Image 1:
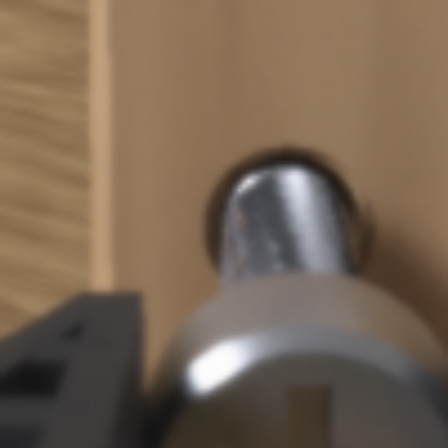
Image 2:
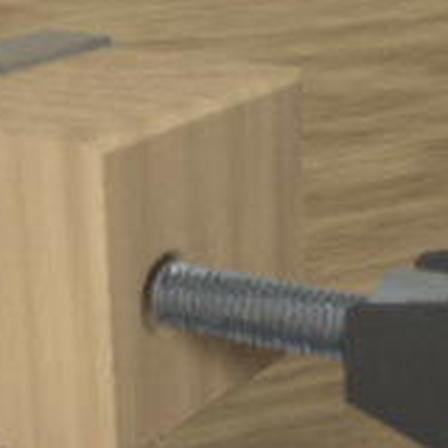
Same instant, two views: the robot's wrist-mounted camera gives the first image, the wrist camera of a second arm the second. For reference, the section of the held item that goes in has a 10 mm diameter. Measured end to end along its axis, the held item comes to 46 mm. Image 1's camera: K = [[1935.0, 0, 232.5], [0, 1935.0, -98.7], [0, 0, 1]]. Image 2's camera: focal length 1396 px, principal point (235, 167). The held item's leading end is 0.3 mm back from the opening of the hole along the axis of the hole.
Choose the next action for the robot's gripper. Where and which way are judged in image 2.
It's lined up and straight, so slide it straight in.
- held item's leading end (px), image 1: (286, 225)
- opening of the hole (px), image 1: (289, 229)
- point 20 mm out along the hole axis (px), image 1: (287, 326)
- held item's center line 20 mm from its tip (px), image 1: (294, 321)
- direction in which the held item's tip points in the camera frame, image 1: [0.00, -0.16, 0.99]
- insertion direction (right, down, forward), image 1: [0.04, -0.16, 0.99]
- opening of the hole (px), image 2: (167, 295)
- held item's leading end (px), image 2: (168, 293)
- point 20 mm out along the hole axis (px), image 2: (282, 319)
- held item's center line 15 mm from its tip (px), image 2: (255, 309)
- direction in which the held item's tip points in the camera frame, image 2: [-0.86, -0.12, 0.50]
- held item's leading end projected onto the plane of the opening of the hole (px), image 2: (166, 292)
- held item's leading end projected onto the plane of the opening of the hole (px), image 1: (286, 223)
